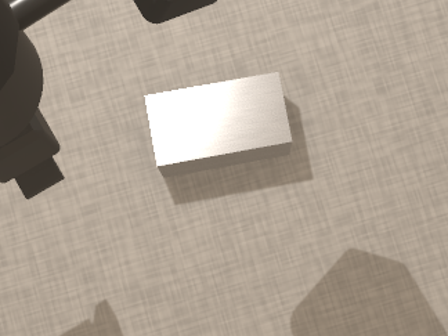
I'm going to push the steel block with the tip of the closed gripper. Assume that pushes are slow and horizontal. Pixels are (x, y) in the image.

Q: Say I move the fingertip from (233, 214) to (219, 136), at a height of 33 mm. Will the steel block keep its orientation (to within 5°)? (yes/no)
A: yes
